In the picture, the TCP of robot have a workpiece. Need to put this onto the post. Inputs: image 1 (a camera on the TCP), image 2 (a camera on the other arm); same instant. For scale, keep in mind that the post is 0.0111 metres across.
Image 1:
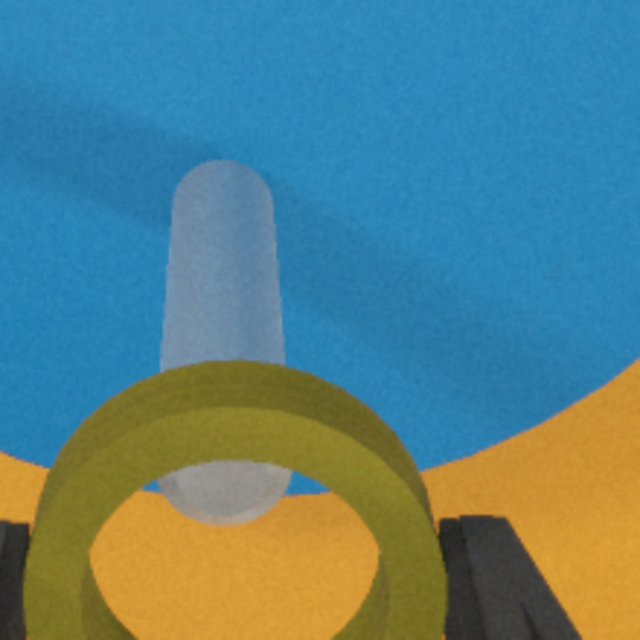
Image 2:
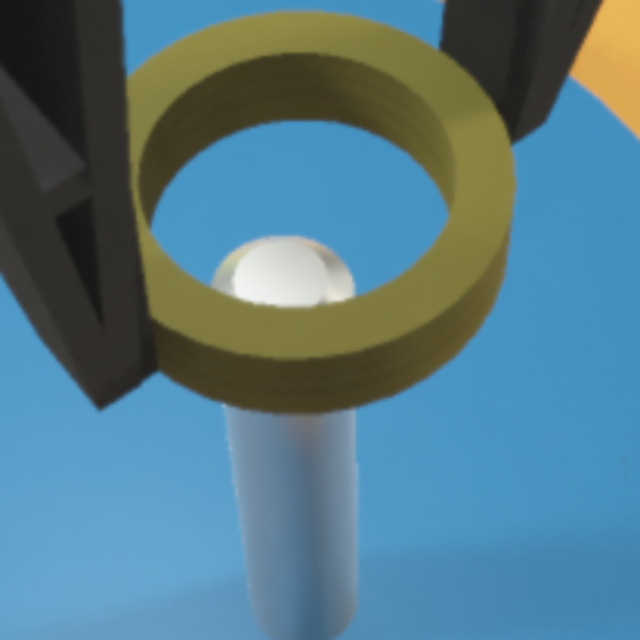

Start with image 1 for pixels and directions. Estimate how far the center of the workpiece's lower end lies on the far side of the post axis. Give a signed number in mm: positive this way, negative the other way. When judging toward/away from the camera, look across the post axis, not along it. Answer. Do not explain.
2

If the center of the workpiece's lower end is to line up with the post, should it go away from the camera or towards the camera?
towards

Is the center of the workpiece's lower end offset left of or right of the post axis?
right

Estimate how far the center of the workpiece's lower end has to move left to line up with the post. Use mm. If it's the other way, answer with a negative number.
1

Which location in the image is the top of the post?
(222, 476)

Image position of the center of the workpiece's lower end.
(234, 542)

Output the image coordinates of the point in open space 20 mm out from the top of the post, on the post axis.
(223, 633)

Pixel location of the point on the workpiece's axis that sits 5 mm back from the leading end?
(234, 581)

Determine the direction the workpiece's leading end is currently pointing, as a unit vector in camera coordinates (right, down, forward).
[0.01, -0.22, 0.98]

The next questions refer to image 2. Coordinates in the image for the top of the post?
(280, 279)

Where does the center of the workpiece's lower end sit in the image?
(301, 238)

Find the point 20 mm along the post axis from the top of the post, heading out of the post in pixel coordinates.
(268, 103)

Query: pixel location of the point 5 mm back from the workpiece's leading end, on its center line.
(298, 195)

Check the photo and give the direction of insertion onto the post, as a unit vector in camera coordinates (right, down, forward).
[-0.01, 0.51, 0.86]

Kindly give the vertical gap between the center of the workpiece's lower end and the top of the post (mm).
6

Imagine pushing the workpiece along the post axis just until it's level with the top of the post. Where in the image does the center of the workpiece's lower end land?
(303, 289)

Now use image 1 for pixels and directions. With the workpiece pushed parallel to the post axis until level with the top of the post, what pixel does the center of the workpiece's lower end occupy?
(233, 496)

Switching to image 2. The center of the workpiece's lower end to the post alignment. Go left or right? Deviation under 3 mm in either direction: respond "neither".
neither
